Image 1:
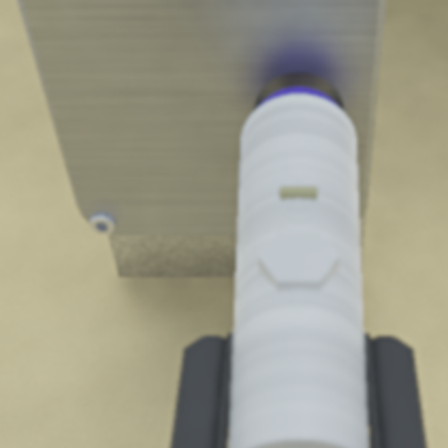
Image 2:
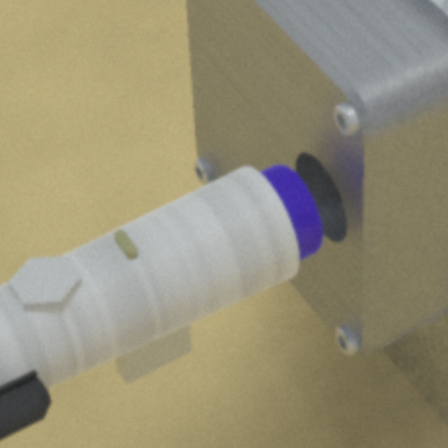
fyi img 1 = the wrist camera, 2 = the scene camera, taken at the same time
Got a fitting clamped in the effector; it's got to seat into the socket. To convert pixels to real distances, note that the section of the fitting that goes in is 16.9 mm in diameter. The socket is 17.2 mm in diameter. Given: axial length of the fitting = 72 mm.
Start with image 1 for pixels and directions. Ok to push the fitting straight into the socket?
Yes. It's lined up and straight, so push it straight in.
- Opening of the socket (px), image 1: (299, 112)
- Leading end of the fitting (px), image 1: (298, 125)
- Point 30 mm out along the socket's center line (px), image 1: (299, 215)
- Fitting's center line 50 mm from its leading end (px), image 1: (298, 332)
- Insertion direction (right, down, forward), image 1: [0.00, -0.72, 0.69]
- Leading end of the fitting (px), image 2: (298, 207)
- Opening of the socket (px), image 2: (320, 197)
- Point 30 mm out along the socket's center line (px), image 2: (165, 270)
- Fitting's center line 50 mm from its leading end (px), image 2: (24, 337)
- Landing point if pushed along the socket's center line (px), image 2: (320, 197)
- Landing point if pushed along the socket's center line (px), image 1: (298, 112)
